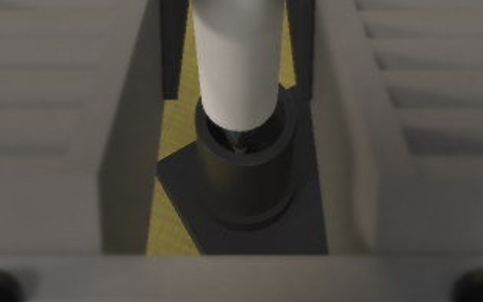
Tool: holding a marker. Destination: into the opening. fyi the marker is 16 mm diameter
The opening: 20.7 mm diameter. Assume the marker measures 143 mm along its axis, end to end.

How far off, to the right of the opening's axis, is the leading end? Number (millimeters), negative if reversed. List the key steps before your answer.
Leading end at (240, 152), opening at (245, 116)
Gap along the axis ≈ 8.7 mm
Pushed straight in, it lands at (240, 165)
Its miss has a component of 5.1 px to the left
Scale that way ≈ 3.93 px/mm
Offset = 5.1 / 3.93 = 1.3 mm
=> -1.3
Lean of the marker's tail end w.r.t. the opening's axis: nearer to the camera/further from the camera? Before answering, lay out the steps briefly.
If it were straight, the marker would be seen about 23° from end-on
It's seen about 19° from end-on
Its tail end leans 23 - 19 = 4° nearer to the camera, so its leading end points further from the camera
=> Nearer
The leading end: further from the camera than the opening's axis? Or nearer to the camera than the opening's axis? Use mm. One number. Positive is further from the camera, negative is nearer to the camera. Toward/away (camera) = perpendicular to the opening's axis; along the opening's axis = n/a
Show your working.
Leading end at (240, 152), opening at (245, 116)
Gap along the axis ≈ 8.7 mm
Pushed straight in, it lands at (240, 165)
Its miss has a component of 50.0 px nearer to the camera
Scale that way ≈ 3.72 px/mm
Offset = 50.0 / 3.72 = 13.4 mm
=> -13.4
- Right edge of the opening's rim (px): (285, 116)
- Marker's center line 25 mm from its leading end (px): (239, 112)
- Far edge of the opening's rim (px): (246, 80)
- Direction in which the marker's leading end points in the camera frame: [0.01, 0.56, 0.83]
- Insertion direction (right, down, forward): [0.00, 0.61, 0.79]
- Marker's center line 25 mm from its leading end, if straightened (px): (240, 106)
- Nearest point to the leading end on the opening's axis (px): (246, 101)
